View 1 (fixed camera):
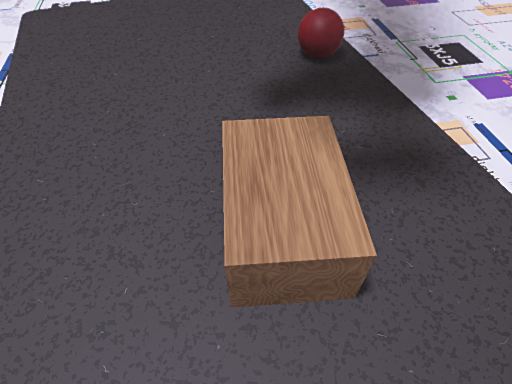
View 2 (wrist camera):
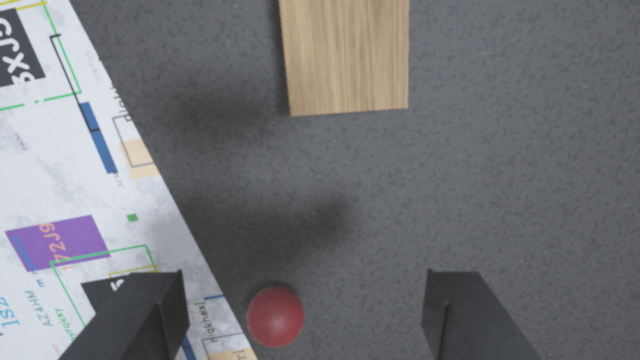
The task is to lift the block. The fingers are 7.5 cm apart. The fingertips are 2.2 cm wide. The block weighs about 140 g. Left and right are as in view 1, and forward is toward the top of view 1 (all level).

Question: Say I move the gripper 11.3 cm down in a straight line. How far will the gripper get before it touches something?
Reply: All the way
